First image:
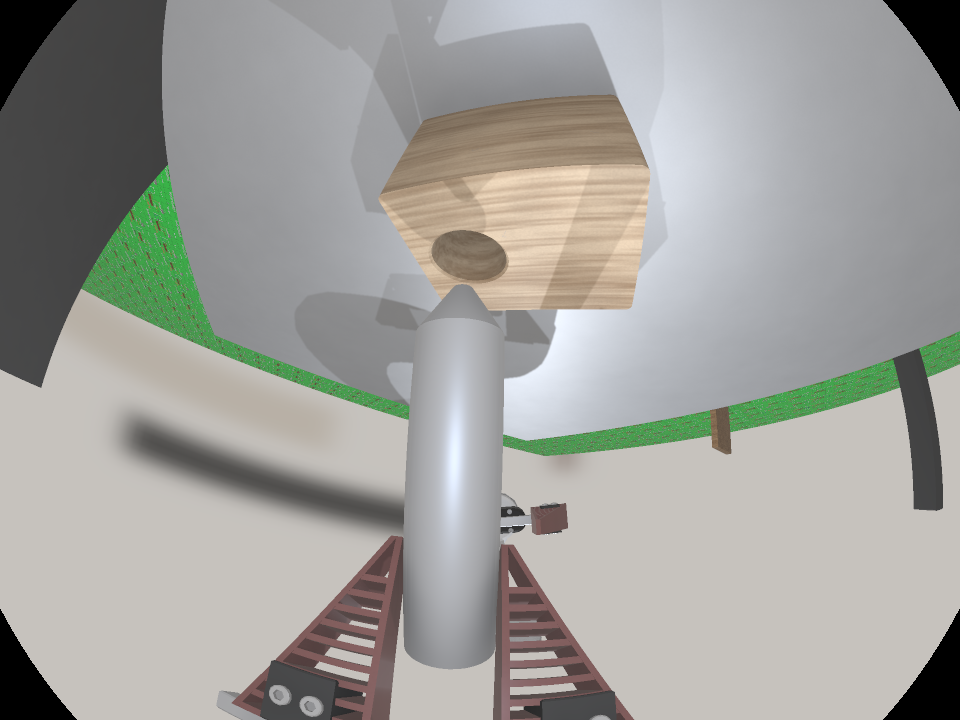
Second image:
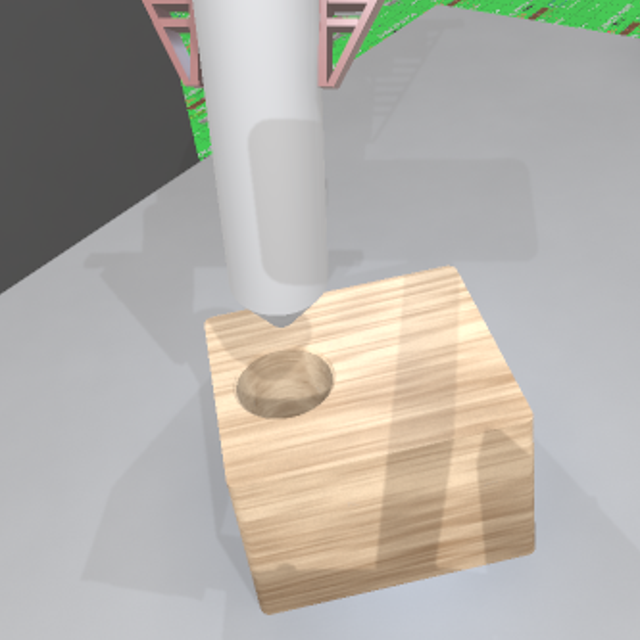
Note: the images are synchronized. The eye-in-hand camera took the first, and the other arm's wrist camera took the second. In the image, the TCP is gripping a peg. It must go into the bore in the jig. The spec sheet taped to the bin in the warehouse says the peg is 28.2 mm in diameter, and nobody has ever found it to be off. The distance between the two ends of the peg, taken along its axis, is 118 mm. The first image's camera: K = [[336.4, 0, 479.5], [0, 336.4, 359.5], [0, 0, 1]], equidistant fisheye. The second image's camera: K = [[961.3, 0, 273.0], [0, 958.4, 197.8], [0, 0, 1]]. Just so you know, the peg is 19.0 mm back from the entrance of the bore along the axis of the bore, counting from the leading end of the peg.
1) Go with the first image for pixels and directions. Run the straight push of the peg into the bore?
Not yet. Tilt the peg's rear end 7° to the left and 6° toward the viewer, pivoting on its leading end. Shift the peg 6.4 mm away from the viewer. Then guide it straight in.
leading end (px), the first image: (463, 289)
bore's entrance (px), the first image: (468, 259)
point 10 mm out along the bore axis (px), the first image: (463, 279)
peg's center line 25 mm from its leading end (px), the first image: (459, 360)
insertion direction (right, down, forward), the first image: [0.14, -0.91, 0.40]
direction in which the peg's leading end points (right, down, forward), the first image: [0.03, -0.96, 0.29]
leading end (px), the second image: (281, 318)
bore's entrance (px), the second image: (283, 380)
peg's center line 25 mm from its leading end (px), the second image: (276, 258)
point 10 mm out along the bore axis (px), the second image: (278, 355)
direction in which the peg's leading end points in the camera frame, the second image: [0.06, 0.76, 0.65]
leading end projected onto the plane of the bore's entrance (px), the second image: (291, 365)
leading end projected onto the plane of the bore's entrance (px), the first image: (471, 248)
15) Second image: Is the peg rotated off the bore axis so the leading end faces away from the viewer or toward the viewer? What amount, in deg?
away, 8°
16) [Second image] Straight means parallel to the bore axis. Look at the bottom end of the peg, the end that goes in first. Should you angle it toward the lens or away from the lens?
toward
